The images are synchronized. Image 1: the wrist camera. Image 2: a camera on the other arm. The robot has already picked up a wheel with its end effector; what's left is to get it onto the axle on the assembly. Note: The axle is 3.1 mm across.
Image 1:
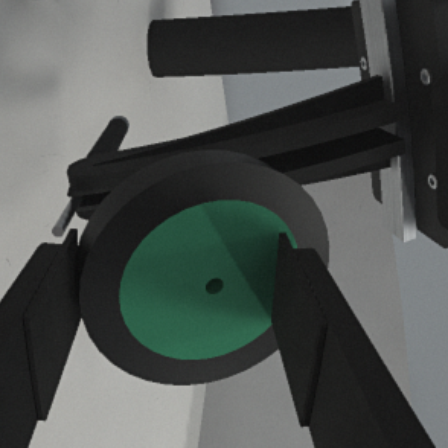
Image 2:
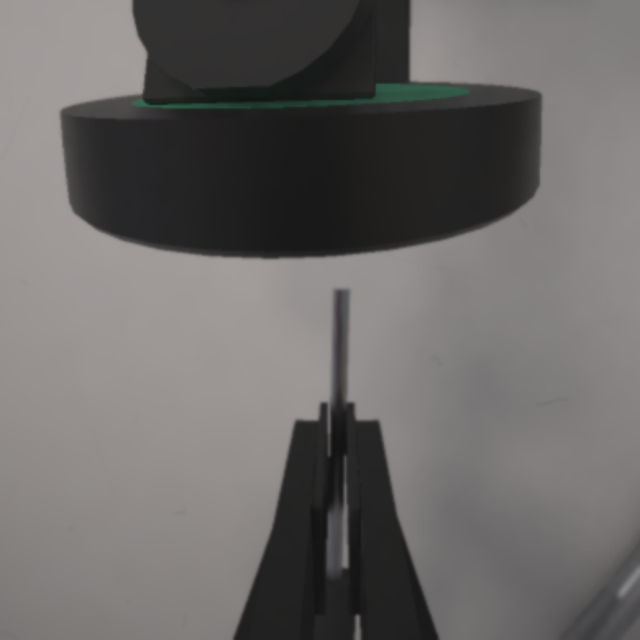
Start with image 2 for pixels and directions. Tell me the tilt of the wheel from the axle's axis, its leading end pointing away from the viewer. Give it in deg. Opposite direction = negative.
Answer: 17
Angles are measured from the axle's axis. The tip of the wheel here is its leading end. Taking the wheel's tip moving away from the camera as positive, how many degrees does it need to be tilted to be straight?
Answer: -17°
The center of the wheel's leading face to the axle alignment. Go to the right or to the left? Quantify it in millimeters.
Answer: right, 6 mm
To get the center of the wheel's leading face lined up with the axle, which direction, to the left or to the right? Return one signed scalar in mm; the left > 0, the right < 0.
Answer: -6
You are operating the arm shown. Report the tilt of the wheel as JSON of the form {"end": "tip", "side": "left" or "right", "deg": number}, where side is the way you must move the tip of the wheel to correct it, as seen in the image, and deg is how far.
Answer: {"end": "tip", "side": "left", "deg": 3}
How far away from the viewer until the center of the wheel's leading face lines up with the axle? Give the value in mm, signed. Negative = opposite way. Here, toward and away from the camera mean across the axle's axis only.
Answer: 34
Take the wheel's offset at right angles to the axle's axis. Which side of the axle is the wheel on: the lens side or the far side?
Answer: the lens side
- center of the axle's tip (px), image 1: (57, 231)
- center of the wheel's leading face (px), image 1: (197, 264)
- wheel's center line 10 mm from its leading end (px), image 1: (214, 286)
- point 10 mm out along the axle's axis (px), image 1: (47, 249)
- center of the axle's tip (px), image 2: (341, 288)
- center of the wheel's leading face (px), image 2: (303, 180)
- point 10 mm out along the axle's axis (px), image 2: (342, 231)
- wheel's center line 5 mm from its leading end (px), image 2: (302, 136)
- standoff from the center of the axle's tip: 16 mm
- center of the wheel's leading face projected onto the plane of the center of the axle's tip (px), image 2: (300, 320)
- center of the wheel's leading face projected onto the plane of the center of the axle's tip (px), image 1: (196, 233)
